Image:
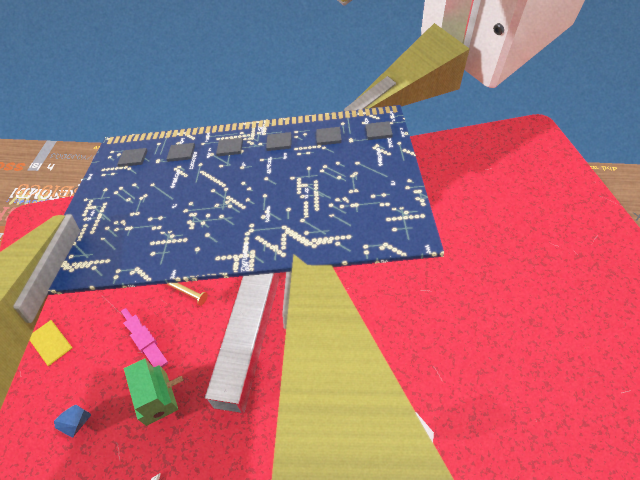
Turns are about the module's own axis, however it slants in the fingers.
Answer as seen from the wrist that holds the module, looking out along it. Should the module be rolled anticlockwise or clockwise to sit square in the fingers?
clockwise

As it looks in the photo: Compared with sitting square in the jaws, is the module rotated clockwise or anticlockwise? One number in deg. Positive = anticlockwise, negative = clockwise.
7

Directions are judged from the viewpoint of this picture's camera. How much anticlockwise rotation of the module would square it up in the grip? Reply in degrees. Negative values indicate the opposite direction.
-7

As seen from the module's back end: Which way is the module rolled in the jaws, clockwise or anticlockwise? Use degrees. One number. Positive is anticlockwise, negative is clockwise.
7
